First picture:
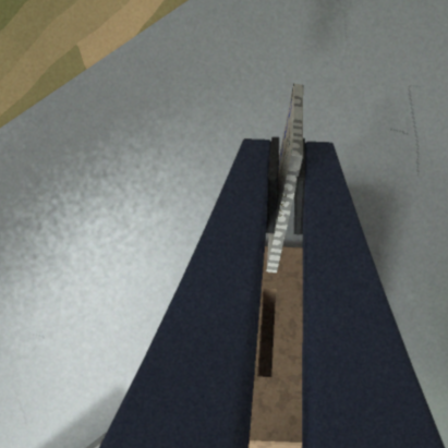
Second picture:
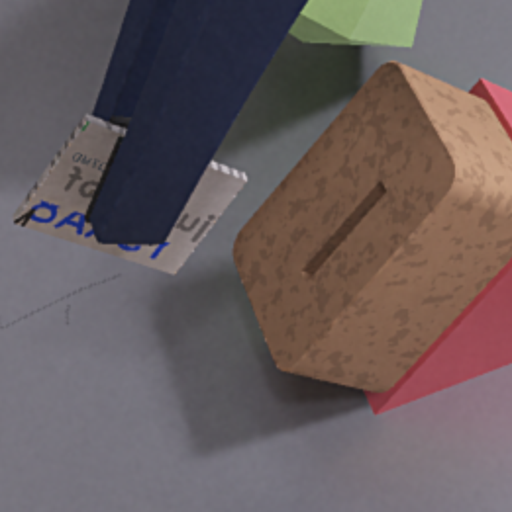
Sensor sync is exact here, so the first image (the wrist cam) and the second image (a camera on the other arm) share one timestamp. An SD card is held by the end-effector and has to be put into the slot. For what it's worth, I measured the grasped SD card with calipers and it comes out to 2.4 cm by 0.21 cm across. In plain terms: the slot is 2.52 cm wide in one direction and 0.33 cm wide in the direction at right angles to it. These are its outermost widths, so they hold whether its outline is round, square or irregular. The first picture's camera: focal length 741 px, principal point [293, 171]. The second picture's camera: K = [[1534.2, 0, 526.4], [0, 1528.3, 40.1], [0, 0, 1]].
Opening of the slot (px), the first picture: [267, 330]
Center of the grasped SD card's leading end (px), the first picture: [273, 232]
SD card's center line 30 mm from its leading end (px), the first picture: [296, 125]
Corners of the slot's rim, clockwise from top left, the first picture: [263, 288], [276, 289], [271, 377], [257, 376]
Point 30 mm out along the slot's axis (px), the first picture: [269, 246]
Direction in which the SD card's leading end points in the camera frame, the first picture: [-0.16, 0.76, 0.63]
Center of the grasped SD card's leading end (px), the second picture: [210, 224]
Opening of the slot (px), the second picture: [343, 231]
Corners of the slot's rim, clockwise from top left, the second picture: [380, 179], [386, 191], [306, 283], [300, 271]
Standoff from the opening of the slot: 25.8 mm
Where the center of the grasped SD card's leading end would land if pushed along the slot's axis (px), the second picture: [317, 257]
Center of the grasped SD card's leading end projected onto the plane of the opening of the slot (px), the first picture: [271, 304]
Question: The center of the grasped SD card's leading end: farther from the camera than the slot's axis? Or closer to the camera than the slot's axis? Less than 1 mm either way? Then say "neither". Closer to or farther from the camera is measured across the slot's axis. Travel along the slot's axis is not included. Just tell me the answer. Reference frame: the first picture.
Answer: Farther
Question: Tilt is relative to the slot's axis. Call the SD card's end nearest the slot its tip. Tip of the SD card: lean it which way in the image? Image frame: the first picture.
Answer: Right
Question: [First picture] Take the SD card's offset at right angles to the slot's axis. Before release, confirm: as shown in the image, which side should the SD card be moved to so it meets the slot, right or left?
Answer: Left
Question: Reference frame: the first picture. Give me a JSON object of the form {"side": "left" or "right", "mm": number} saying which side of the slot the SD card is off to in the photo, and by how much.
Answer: {"side": "right", "mm": 0.9}
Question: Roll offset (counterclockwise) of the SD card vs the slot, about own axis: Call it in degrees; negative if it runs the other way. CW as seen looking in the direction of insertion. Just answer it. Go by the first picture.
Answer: 0
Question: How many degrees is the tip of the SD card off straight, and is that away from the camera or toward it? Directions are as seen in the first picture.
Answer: 3°, toward the camera
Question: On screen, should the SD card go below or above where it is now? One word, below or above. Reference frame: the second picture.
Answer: above
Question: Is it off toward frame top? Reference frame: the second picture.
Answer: No
